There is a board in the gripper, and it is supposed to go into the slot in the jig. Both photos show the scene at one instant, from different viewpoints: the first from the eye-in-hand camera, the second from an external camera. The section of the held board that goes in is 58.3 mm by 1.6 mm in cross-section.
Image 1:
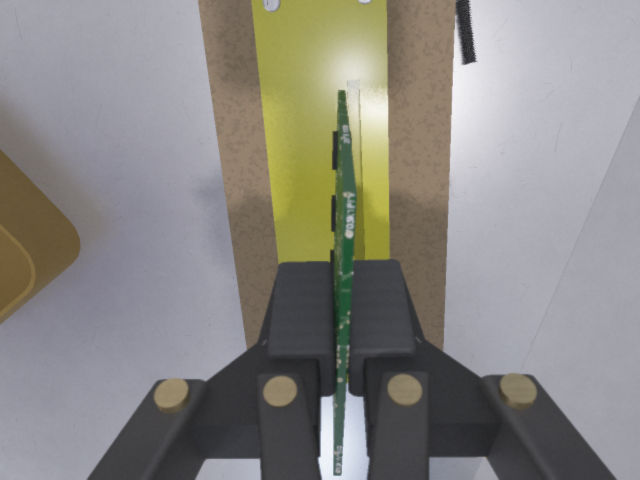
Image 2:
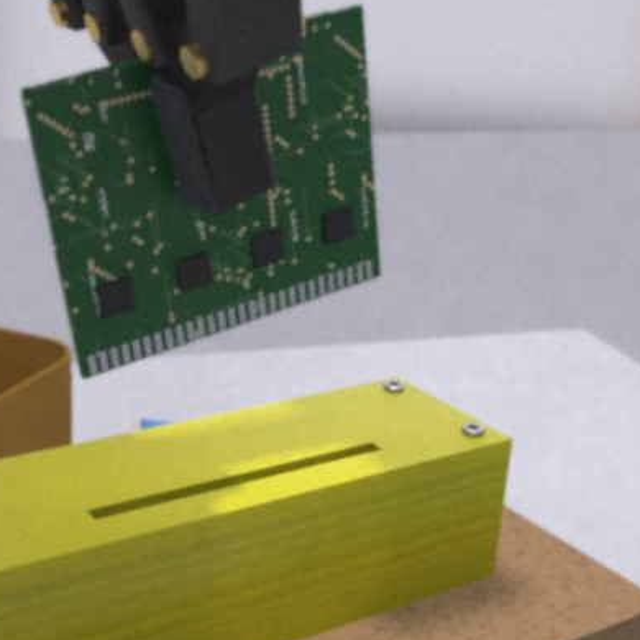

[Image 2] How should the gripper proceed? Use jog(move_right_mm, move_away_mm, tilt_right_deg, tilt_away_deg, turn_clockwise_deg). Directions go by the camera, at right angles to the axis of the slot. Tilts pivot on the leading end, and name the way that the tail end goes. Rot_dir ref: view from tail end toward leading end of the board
jog(2.5, -4.2, 9, 8, -5)
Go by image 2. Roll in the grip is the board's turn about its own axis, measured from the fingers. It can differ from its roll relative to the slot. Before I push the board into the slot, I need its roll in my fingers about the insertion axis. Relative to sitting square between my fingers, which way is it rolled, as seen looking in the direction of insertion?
Clockwise
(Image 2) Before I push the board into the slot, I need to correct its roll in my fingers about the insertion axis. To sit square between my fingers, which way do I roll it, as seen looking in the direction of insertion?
Counterclockwise
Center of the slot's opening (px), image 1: (357, 185)
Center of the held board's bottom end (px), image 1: (337, 212)
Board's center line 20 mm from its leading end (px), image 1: (339, 259)
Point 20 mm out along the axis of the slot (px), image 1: (357, 203)
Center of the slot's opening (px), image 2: (243, 478)
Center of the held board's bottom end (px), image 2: (237, 324)
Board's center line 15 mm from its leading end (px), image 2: (226, 245)
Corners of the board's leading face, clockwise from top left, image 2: (85, 374), (371, 275), (376, 278), (88, 378)
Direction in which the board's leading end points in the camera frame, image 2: [0.12, 0.87, 0.48]
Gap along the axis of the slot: 27.6 mm
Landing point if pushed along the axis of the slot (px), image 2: (230, 466)
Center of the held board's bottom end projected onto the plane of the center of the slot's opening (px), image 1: (340, 185)
